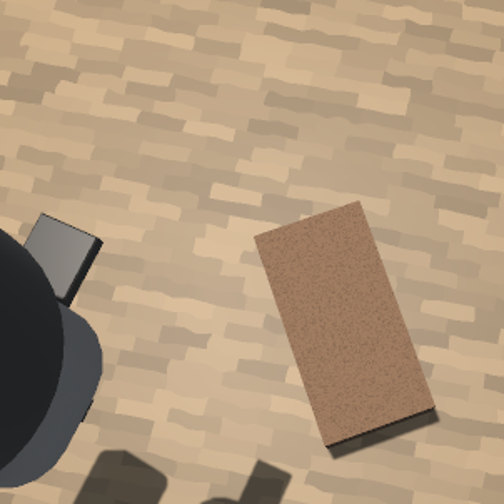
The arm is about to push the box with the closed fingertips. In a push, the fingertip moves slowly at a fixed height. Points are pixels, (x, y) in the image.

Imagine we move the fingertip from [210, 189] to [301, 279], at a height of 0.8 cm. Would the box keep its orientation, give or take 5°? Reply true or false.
true
